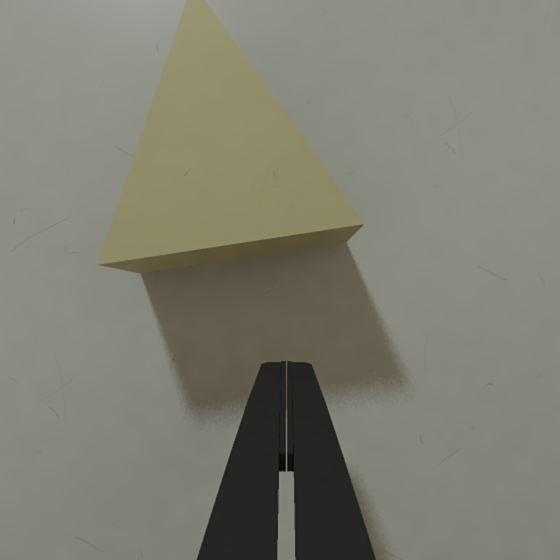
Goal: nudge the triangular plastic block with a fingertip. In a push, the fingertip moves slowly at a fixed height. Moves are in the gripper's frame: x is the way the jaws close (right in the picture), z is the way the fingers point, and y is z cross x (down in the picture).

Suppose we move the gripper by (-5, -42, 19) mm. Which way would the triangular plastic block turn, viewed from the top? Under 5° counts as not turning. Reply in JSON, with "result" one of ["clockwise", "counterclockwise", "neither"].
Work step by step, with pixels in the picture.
The push goes from (286, 368) to (269, 209).
In the picture, it goes mostly up.
The center of mass is at (226, 174). Projected to the push's height, it's at (221, 164).
The push's line passes right of the center of mass.
Pushing up, right of the center of mass, turns it counterclockwise.
Answer: {"result": "counterclockwise"}

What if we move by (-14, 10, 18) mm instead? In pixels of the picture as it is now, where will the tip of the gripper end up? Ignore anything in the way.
(243, 364)

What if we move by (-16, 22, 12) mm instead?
(238, 406)
